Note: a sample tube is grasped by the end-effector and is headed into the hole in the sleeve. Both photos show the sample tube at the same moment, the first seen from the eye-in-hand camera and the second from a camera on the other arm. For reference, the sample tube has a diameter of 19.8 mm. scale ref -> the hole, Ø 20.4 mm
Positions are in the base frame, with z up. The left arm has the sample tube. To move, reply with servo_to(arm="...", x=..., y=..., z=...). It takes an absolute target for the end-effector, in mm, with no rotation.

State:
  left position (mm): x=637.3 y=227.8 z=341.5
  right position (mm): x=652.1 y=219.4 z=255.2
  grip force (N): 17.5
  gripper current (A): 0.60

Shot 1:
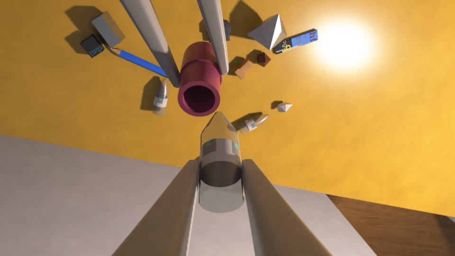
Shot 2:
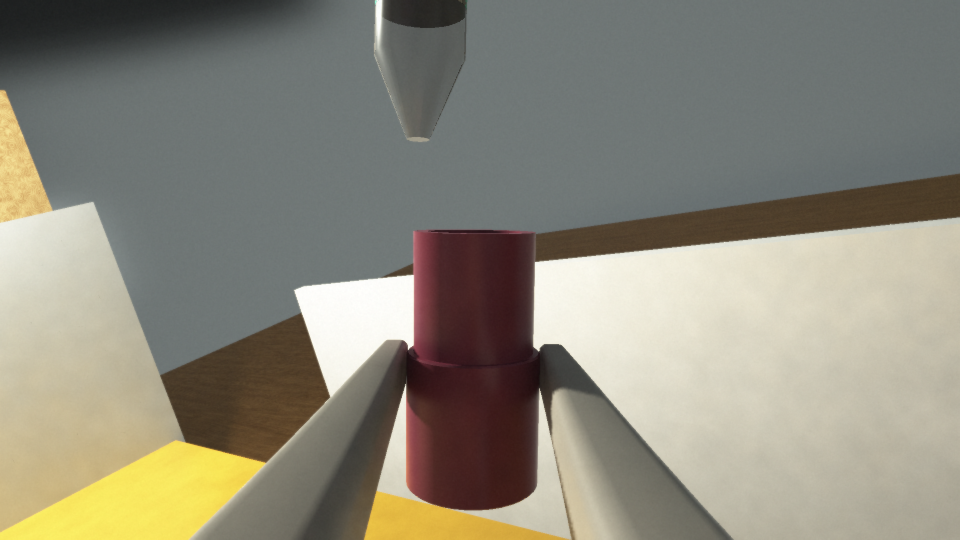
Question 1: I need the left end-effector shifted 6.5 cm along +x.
servo_to(arm="left", x=702.3, y=227.8, z=341.5)
